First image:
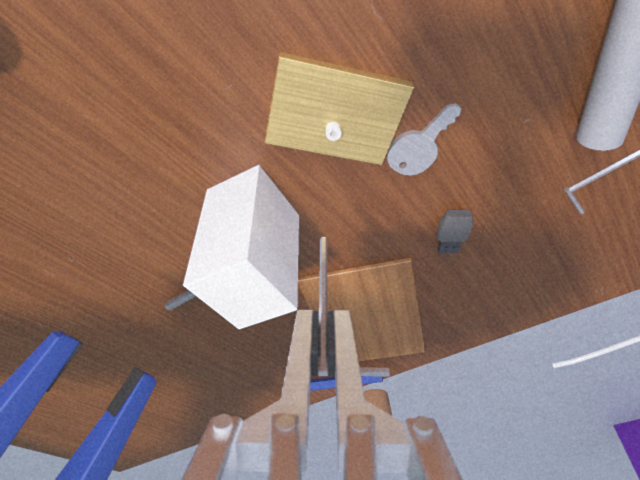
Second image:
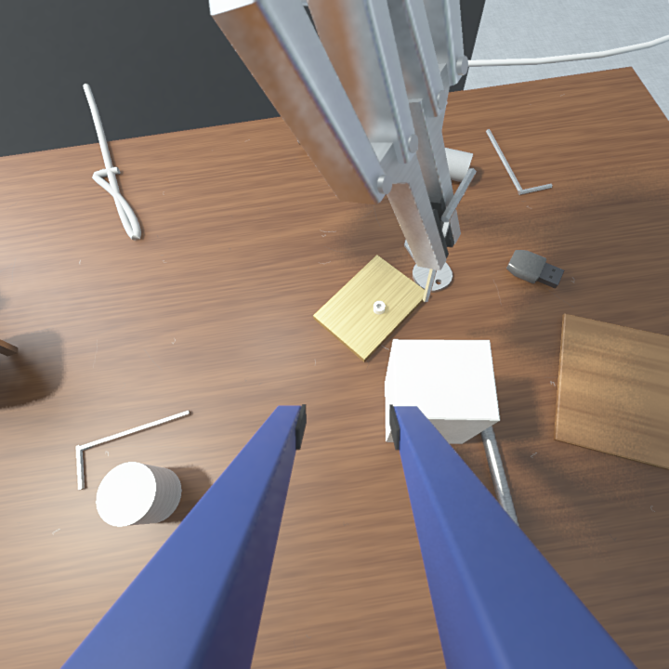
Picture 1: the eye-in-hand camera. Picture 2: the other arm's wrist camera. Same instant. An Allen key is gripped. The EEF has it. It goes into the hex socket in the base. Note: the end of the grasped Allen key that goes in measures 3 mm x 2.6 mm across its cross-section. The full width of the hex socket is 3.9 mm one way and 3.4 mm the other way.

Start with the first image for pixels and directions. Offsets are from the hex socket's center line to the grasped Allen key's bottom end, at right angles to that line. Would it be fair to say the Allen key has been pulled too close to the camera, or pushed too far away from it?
pushed
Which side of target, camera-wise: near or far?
Far.
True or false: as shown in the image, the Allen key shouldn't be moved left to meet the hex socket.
True
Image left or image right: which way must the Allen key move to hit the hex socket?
Image right
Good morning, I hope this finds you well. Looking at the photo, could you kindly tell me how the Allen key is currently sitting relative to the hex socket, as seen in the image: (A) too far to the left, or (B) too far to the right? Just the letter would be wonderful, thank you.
A
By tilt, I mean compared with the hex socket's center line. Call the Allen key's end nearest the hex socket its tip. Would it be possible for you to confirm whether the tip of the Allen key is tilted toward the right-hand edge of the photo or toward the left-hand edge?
It is tilted toward the right-hand edge.
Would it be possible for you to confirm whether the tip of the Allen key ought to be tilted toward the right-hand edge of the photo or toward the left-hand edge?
It ought to be tilted toward the left-hand edge.
